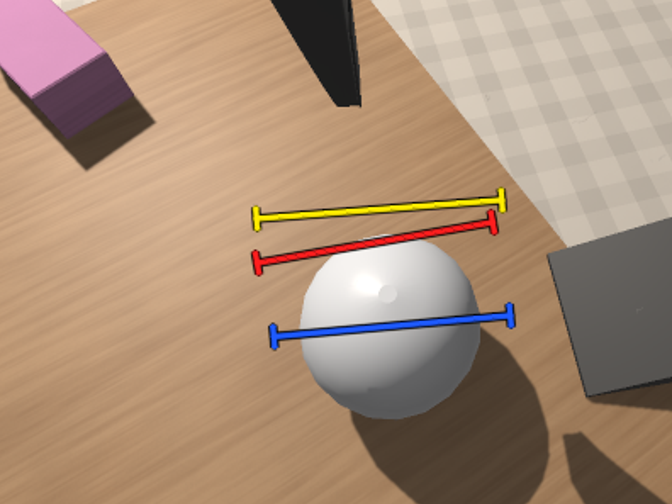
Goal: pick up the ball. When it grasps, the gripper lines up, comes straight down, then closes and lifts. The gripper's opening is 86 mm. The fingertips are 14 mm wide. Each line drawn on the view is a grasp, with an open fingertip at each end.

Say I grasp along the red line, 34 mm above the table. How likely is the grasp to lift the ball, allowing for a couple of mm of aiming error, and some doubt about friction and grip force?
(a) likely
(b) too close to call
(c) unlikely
c
